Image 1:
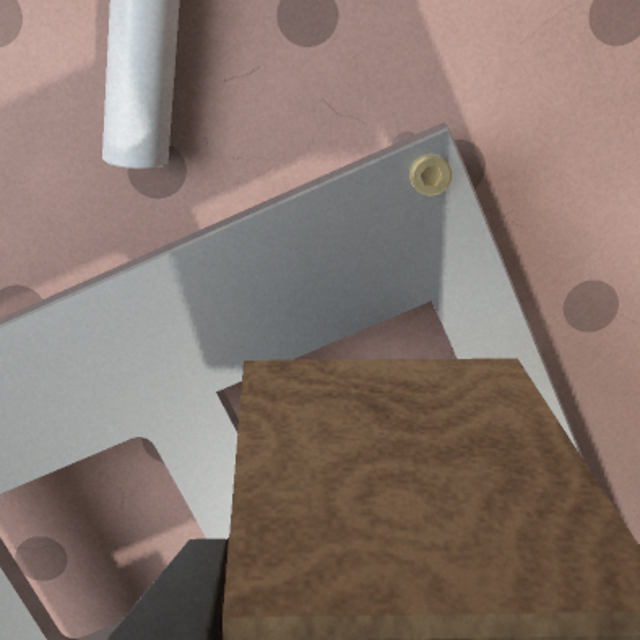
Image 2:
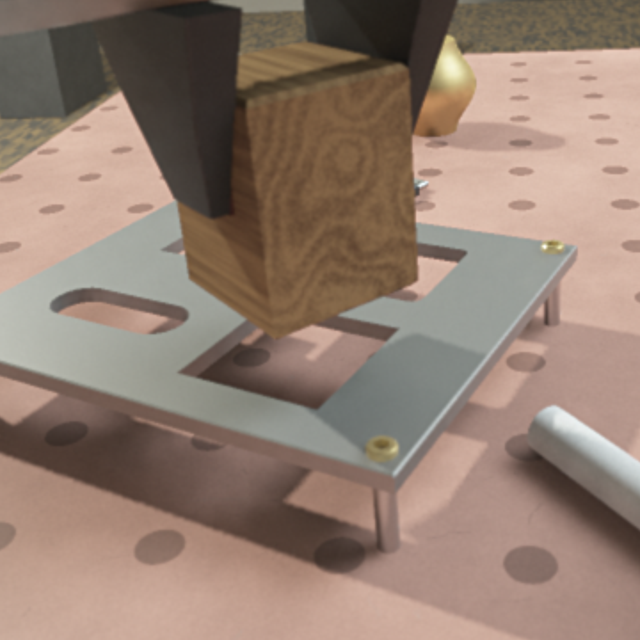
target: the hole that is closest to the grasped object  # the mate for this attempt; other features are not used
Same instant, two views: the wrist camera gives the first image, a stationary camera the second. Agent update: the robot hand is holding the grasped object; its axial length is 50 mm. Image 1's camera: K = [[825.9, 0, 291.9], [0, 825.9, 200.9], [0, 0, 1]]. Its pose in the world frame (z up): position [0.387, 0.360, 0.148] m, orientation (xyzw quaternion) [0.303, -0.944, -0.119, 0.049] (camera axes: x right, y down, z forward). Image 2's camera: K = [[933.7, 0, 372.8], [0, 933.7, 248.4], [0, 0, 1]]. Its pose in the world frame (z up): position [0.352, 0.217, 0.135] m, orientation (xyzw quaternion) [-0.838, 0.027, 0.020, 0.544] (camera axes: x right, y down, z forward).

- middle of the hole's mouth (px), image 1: (368, 442)
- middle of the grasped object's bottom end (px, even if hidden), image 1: (376, 475)
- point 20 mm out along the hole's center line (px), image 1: (383, 516)
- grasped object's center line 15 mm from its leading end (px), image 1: (390, 543)
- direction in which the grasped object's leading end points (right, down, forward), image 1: [-0.02, -0.25, 0.97]
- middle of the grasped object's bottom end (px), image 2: (302, 284)
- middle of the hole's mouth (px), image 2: (291, 350)
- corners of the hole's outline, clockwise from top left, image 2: (176, 373), (270, 301), (399, 328), (317, 410)
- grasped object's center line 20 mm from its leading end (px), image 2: (293, 202)
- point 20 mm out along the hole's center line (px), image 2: (282, 274)
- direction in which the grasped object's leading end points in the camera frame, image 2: [0.06, 0.91, 0.41]
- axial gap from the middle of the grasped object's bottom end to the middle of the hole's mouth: 19.3 mm
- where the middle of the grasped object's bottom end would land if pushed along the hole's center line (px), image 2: (309, 358)
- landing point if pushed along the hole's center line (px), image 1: (362, 408)

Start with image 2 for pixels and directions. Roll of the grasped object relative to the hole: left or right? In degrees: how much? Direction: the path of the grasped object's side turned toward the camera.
24° left

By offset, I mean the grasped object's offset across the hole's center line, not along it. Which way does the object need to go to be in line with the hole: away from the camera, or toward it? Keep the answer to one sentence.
It needs to go away from the camera.

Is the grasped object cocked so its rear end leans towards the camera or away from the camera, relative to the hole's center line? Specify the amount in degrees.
0°
